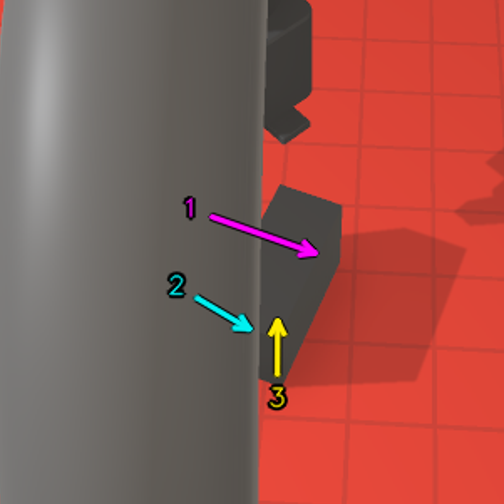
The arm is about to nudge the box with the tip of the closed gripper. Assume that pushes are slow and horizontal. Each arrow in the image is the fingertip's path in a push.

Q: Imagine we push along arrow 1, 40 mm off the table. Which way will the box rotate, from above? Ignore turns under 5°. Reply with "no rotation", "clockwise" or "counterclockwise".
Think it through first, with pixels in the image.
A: The push goes from (212, 216) to (314, 253).
In the image, it goes mostly right.
The center of mass is at (280, 285).
The push's line passes above the center of mass.
Pushing right, above the center of mass, turns it clockwise.
Answer: clockwise
